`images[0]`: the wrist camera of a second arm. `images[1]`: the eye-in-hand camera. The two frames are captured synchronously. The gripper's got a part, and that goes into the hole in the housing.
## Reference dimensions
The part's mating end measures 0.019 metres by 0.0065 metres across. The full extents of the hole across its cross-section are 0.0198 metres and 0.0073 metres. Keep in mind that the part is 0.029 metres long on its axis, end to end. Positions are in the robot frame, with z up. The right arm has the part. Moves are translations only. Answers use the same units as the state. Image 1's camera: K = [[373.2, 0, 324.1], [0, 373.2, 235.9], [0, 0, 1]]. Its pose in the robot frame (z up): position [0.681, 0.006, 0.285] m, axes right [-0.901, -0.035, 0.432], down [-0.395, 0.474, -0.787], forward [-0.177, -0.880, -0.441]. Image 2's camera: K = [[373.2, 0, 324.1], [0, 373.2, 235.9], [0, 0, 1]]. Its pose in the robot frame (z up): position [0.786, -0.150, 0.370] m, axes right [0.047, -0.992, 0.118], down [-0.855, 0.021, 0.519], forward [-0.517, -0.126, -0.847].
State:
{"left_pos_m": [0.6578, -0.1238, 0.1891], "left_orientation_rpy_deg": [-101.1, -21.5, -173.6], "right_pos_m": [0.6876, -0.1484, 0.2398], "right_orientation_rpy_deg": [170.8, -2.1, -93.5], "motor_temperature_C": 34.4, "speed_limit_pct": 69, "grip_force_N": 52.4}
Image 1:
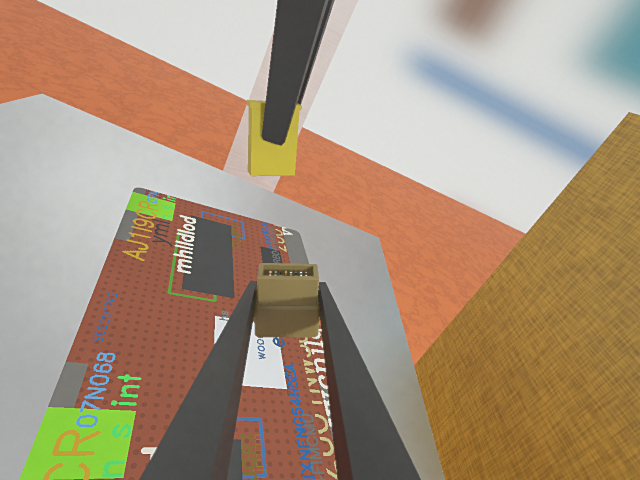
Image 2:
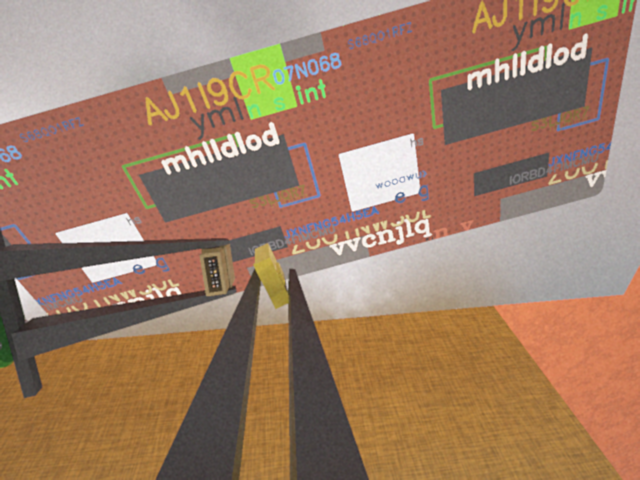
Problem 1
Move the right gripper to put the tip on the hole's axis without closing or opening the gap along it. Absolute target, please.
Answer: [0.6767, -0.1174, 0.2441]
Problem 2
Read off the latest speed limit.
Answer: 69%
